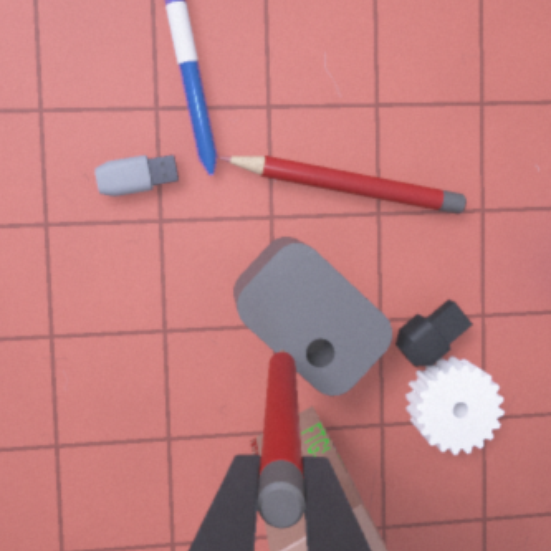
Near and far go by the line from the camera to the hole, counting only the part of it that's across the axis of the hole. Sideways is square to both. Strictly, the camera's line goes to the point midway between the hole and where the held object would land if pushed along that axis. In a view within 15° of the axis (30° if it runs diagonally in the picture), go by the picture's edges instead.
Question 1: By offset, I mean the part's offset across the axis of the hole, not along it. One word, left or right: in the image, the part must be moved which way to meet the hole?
right
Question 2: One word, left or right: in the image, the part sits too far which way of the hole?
left
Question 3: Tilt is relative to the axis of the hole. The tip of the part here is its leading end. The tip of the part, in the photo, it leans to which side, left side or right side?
right
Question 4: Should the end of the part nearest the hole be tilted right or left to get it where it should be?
left
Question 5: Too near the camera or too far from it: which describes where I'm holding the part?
Too near the camera.
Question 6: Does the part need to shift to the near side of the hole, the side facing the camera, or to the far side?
far
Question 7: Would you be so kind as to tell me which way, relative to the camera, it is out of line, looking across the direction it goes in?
Toward the camera
